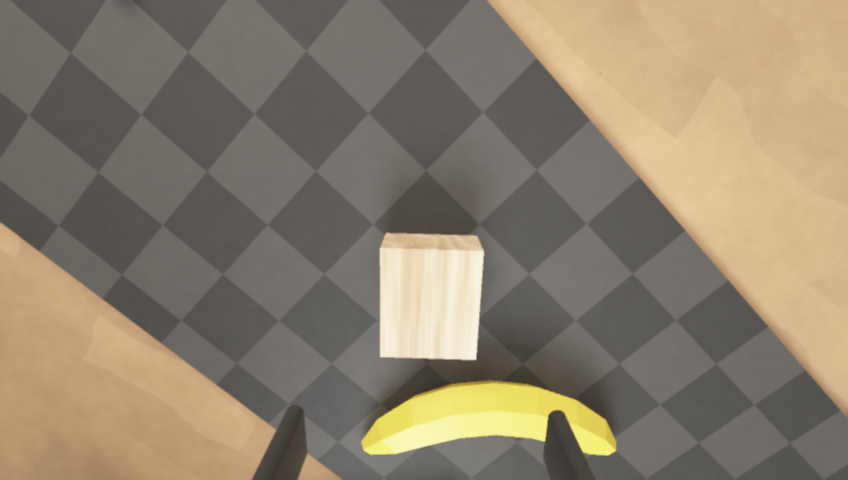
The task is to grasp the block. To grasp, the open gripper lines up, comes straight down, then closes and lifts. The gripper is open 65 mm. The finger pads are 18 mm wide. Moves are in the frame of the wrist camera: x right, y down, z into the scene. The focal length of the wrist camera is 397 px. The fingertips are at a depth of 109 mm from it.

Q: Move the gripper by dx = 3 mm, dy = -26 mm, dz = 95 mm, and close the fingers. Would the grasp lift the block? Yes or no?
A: Yes
